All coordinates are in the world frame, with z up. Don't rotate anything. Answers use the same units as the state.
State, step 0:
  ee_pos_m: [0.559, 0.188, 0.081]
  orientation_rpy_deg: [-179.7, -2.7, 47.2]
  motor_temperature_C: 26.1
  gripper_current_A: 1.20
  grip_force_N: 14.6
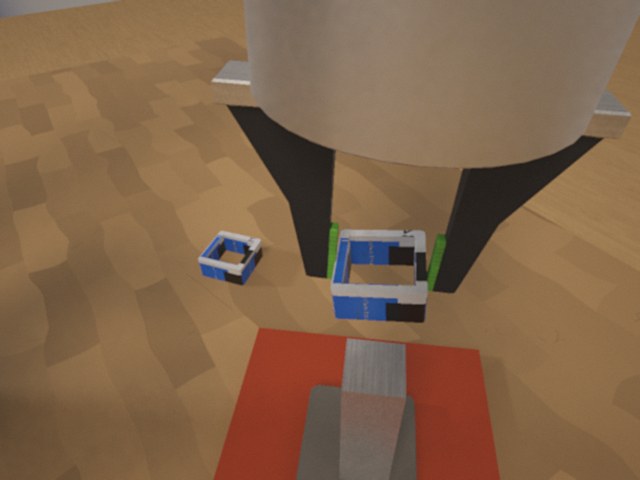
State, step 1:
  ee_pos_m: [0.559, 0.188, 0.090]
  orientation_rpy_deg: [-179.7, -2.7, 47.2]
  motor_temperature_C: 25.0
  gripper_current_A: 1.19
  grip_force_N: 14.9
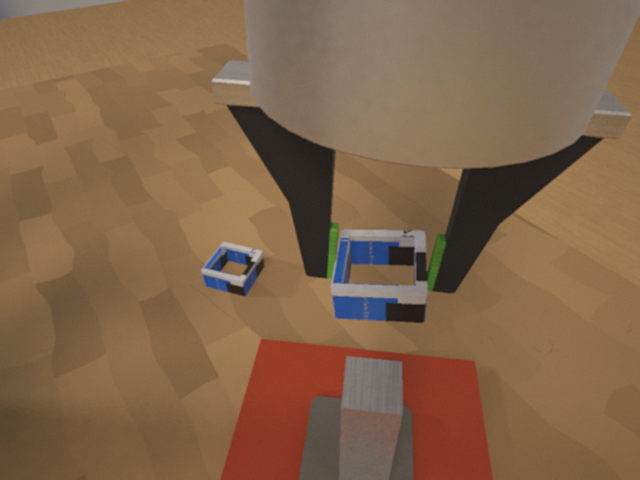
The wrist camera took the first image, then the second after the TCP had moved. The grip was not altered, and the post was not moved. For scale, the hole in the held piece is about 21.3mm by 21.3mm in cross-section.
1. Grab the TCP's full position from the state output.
[0.559, 0.188, 0.090]
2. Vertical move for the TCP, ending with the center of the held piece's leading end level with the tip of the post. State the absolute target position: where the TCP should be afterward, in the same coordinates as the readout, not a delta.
[0.559, 0.188, 0.077]
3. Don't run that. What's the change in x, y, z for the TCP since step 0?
[0.000, 0.000, 0.009]
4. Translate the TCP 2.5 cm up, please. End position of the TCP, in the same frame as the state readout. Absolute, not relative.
[0.559, 0.188, 0.115]
